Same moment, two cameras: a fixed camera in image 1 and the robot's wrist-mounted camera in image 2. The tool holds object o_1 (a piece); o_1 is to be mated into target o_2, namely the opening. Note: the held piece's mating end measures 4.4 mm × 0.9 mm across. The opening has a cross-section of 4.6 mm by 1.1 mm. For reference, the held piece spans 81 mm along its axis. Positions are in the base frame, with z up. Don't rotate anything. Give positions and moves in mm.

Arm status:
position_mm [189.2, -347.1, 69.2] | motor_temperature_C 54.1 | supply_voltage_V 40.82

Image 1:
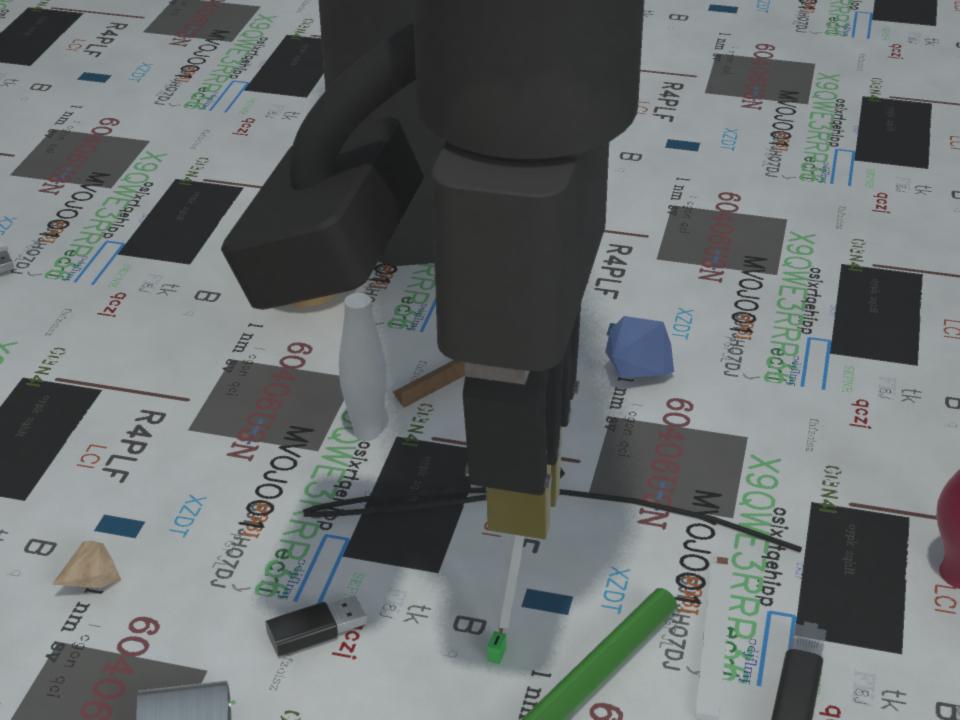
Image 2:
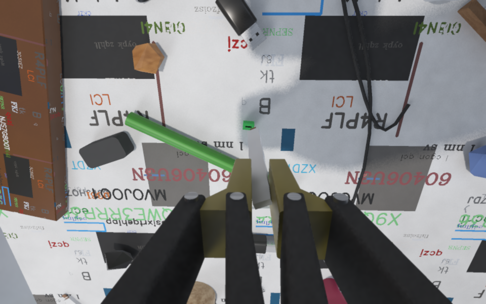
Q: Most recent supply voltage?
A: 40.82 V
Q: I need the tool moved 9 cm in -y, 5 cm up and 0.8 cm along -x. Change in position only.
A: [-8.0, -90.0, 50.0]
